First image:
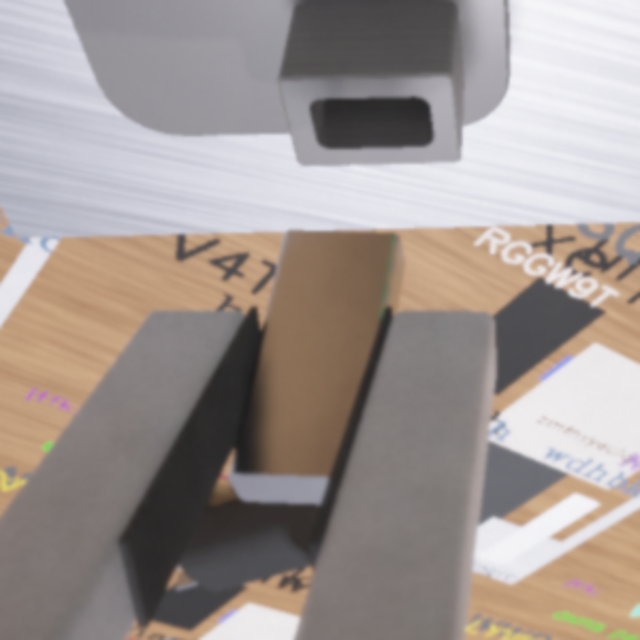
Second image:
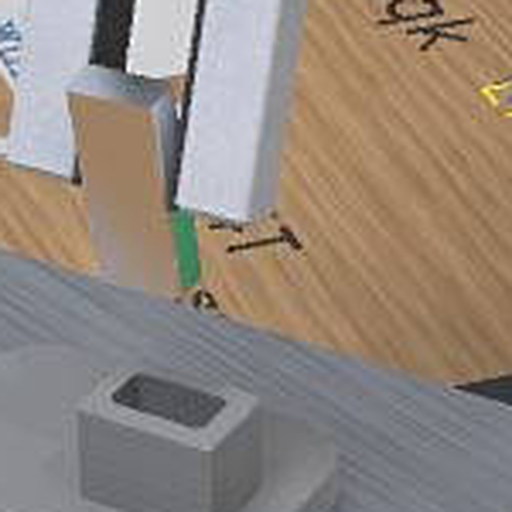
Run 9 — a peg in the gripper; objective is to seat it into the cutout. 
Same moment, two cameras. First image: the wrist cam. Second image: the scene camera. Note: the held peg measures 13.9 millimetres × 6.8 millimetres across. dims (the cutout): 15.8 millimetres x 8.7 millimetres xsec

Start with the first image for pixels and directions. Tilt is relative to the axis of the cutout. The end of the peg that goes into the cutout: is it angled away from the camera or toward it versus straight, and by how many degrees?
Toward the camera, 7°

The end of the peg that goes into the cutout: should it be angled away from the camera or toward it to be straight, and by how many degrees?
Away from the camera, 7°

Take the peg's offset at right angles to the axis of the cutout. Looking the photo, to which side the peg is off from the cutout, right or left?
Left

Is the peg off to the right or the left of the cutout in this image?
The left

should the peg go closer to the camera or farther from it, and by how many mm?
closer to the camera, 2 mm
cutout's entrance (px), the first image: (372, 123)
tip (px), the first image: (345, 248)
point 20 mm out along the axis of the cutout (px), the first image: (359, 232)
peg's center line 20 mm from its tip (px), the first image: (318, 392)
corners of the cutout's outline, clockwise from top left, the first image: (306, 99), (429, 96), (435, 146), (318, 149)
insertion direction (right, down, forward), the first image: [-0.03, -0.76, 0.65]
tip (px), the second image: (150, 276)
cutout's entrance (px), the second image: (168, 400)
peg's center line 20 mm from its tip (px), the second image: (130, 158)
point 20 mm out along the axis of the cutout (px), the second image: (166, 283)
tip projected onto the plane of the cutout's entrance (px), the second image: (153, 402)
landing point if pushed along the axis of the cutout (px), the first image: (360, 131)

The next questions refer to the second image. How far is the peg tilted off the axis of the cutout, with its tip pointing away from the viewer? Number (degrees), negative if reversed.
3
